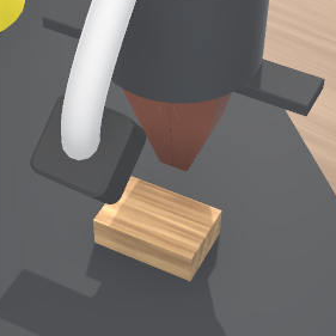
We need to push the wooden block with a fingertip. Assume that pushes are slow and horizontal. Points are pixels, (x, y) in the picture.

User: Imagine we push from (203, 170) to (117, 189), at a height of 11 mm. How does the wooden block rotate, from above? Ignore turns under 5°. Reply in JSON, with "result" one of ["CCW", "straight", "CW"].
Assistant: {"result": "CCW"}
